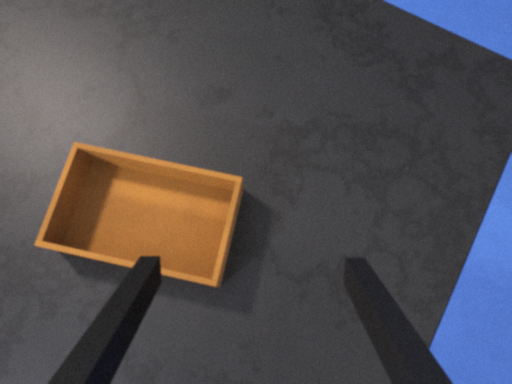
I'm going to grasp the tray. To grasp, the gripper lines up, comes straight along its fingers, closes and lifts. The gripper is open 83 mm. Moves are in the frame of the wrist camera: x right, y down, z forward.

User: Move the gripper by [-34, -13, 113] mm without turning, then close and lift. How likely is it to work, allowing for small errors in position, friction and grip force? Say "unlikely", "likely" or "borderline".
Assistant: likely

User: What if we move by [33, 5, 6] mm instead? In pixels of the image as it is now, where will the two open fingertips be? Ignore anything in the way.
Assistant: [235, 276] and [410, 277]
